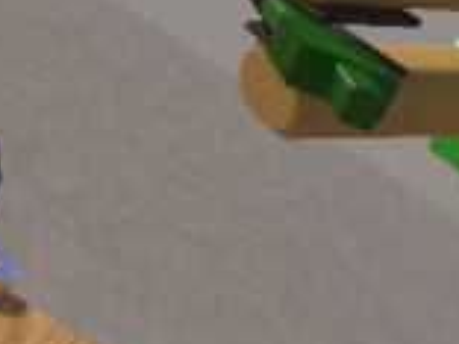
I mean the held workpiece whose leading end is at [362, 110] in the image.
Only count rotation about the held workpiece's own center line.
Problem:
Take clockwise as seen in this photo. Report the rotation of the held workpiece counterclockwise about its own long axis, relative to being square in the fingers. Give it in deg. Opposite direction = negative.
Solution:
-14.1
